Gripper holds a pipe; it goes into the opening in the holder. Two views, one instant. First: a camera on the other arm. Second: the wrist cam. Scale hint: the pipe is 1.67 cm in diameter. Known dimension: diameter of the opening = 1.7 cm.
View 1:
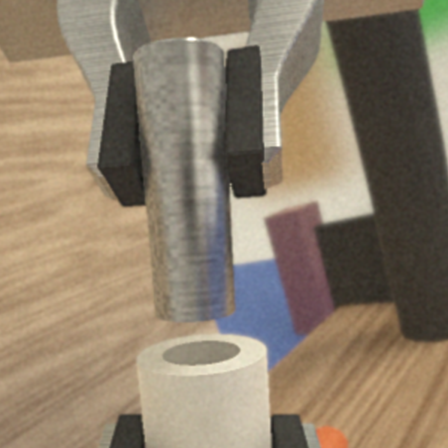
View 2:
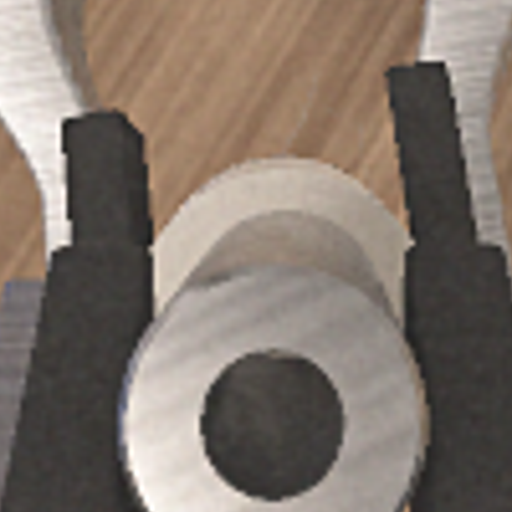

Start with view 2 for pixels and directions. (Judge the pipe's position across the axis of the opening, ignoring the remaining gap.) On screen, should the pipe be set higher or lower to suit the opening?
lower
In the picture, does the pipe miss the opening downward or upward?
It misses upward in the picture.
